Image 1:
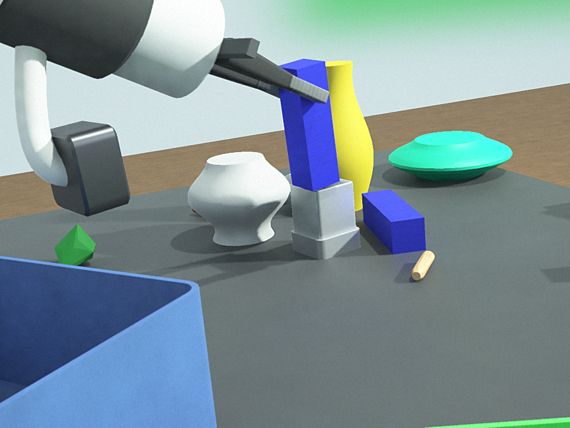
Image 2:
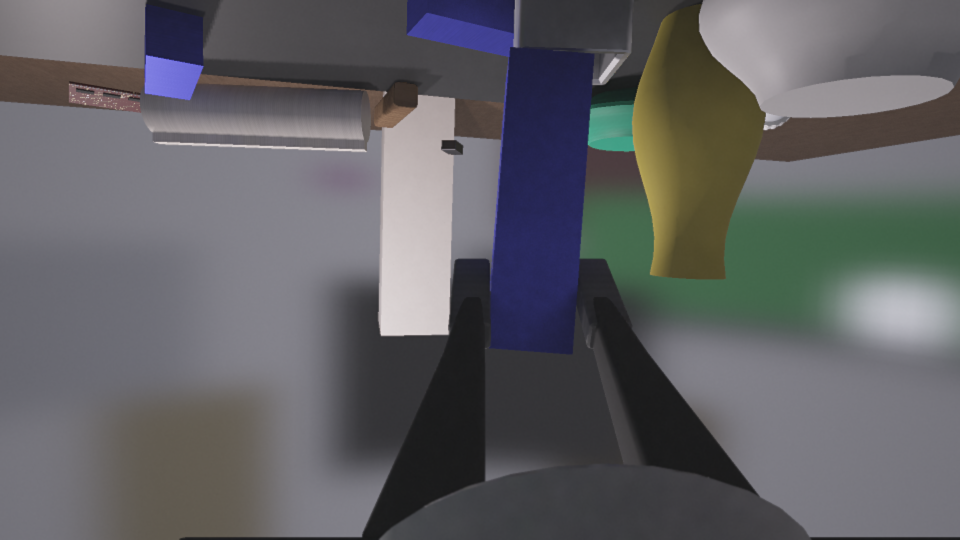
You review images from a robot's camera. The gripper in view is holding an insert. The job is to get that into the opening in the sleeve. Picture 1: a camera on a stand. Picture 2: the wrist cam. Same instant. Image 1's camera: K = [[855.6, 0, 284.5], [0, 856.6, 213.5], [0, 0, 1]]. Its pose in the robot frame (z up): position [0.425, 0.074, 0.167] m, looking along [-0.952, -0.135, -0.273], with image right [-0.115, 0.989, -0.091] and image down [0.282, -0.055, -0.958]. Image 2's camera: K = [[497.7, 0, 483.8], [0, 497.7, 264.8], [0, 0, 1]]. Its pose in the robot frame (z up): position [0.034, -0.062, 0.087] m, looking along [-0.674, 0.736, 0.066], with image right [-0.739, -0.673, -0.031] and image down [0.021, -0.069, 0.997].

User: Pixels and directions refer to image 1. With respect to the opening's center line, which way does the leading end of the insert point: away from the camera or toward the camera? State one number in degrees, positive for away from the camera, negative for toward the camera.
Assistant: +5

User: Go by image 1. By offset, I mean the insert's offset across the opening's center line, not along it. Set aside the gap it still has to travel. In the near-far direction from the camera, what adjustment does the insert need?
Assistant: Move it farther from the camera.

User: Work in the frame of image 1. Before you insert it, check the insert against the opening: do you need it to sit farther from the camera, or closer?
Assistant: Farther

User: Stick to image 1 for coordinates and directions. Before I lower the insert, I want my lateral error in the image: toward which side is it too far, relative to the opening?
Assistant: The left.

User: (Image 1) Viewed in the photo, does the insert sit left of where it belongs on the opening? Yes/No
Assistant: Yes
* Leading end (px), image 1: (316, 183)
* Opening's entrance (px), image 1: (321, 183)
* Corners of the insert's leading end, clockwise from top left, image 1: (292, 185), (318, 175), (339, 181), (313, 191)
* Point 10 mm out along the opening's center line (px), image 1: (319, 166)
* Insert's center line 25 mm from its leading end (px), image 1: (310, 142)
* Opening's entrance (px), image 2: (566, 68)
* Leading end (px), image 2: (546, 68)
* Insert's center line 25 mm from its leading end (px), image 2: (539, 164)
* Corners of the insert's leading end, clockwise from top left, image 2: (510, 46), (594, 53), (578, 86), (505, 80)
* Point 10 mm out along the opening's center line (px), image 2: (564, 105)
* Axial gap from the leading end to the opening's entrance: 2.8 mm
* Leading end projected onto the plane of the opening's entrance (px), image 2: (547, 57)
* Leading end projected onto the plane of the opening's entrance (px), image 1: (316, 187)

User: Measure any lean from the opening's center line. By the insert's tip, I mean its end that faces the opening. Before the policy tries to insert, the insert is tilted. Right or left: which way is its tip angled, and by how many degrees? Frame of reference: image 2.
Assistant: Right, 2 degrees

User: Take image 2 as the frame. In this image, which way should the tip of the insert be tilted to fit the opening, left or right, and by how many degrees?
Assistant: Left, 2 degrees
